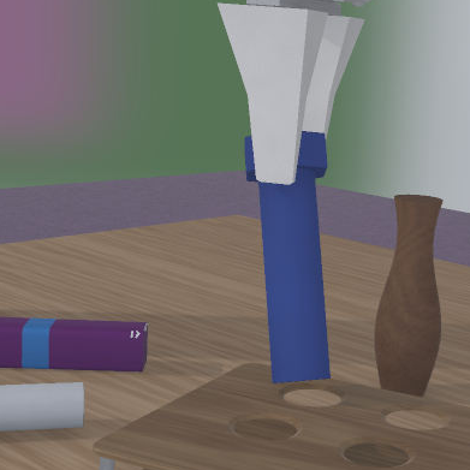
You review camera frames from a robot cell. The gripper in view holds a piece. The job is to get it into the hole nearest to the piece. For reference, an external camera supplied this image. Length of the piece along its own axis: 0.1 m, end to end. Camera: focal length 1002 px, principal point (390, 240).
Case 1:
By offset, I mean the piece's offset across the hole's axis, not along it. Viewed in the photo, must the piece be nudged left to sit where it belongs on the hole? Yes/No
No
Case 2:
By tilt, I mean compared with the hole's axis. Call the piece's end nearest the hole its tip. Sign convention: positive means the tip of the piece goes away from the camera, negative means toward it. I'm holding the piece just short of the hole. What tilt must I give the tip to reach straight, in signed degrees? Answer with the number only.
20
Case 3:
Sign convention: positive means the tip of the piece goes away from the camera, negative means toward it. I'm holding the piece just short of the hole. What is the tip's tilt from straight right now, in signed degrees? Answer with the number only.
-20
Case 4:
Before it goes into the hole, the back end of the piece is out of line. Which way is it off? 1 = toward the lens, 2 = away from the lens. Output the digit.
2
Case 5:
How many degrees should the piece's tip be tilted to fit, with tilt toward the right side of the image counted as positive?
-8°
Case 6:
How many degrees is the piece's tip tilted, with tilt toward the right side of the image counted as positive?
8°
